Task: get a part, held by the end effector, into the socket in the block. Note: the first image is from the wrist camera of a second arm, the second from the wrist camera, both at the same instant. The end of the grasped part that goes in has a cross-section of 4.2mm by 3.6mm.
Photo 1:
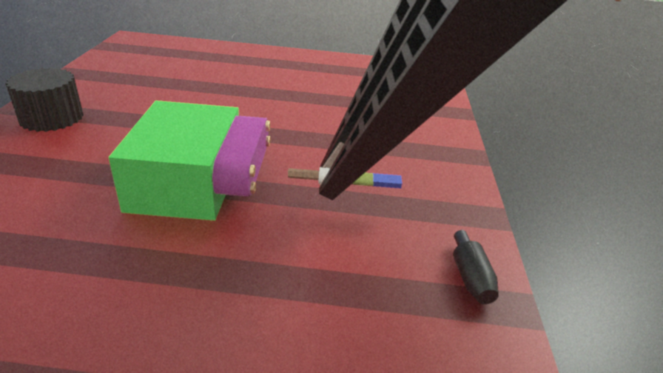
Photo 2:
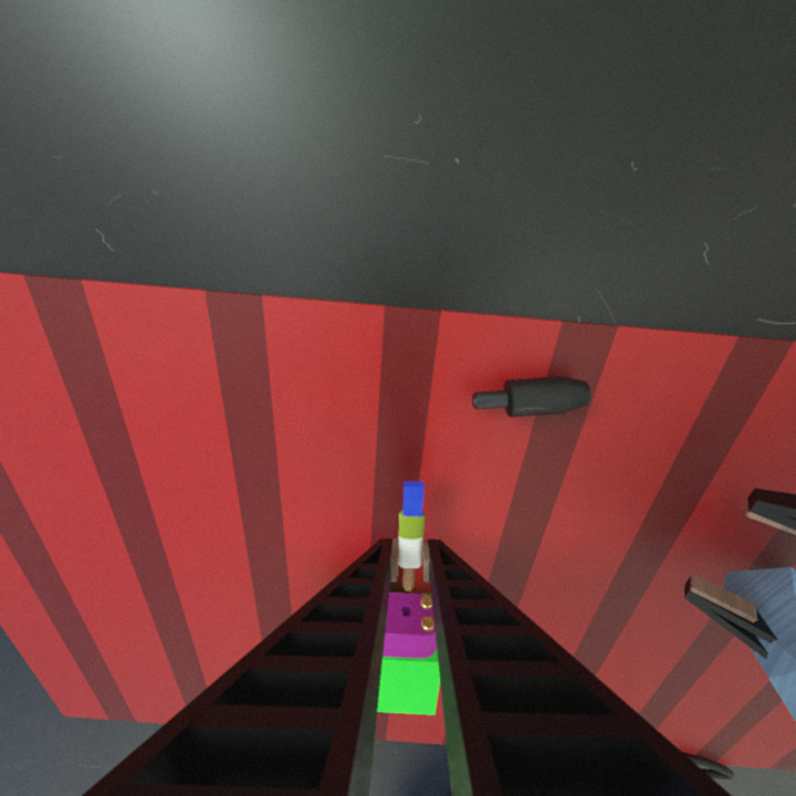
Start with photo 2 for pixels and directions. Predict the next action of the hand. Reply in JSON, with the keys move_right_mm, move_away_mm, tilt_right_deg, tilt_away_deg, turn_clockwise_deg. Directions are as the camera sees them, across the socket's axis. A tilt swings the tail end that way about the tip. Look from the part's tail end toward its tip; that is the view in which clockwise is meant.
{"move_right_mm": 0.1, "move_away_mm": 0.0, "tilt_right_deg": 0, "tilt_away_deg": 0, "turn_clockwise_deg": 0}
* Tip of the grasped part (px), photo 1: (288, 173)
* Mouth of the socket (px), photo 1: (254, 170)
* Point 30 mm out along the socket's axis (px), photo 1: (324, 176)
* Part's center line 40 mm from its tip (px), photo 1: (381, 180)
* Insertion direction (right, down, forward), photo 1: [-1.00, -0.08, 0.00]
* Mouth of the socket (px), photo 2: (407, 610)
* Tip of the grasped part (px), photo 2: (408, 586)
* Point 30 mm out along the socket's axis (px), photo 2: (410, 557)
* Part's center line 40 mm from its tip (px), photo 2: (412, 504)
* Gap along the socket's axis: 14.4 mm
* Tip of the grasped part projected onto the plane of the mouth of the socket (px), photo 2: (406, 610)
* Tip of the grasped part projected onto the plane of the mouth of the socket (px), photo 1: (254, 170)
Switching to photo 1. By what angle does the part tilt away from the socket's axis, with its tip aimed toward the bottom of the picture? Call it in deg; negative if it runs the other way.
0
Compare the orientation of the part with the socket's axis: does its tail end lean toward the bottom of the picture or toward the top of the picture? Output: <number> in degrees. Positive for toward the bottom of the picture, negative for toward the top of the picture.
0
